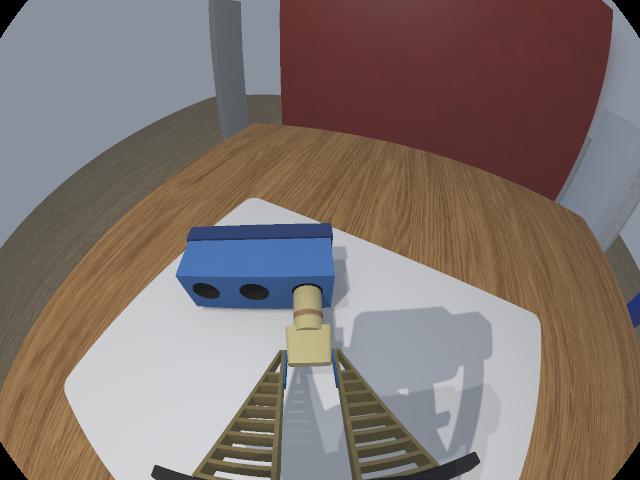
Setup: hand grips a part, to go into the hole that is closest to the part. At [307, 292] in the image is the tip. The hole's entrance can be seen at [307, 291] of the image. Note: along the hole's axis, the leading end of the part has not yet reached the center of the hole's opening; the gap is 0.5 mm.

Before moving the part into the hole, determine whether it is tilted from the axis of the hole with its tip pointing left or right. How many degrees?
0°
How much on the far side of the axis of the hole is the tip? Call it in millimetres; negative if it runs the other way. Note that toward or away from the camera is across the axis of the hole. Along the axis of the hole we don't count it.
0.0
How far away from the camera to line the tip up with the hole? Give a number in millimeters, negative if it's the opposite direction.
0.0
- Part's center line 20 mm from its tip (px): [308, 321]
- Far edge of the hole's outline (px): [307, 299]
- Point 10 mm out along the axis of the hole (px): [307, 305]
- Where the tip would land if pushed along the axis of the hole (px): [307, 291]
